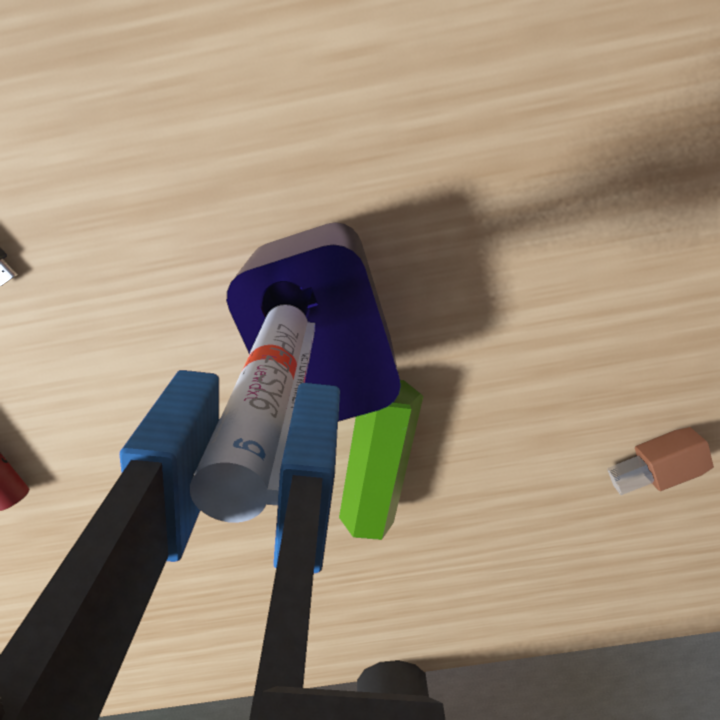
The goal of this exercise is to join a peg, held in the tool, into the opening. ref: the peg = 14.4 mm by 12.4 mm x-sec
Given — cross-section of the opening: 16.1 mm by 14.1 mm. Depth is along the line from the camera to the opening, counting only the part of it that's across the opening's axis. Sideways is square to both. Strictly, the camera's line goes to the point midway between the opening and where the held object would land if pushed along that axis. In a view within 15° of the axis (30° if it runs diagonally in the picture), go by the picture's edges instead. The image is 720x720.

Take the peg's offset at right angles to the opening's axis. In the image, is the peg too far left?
No
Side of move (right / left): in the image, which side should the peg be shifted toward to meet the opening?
Left
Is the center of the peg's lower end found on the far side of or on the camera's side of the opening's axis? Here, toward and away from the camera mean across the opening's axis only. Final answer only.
Far side
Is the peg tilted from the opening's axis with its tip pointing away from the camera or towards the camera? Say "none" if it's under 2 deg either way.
none
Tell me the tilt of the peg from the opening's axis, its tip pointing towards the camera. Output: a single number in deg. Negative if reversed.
1
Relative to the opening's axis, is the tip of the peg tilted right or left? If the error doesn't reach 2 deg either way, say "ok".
ok
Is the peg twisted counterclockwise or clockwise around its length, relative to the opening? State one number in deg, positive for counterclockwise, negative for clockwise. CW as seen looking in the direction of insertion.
-25
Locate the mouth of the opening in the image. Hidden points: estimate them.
(285, 305)
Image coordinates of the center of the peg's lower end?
(286, 325)
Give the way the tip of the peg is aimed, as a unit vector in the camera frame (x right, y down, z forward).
[-0.01, -0.44, 0.90]
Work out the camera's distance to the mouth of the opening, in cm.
14.7 cm
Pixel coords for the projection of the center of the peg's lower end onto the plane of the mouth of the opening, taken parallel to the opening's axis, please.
(289, 316)
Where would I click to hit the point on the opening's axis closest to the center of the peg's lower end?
(282, 313)
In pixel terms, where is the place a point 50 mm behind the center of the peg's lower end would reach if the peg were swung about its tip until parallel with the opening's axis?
(258, 417)
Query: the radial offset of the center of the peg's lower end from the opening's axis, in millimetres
3.8 mm
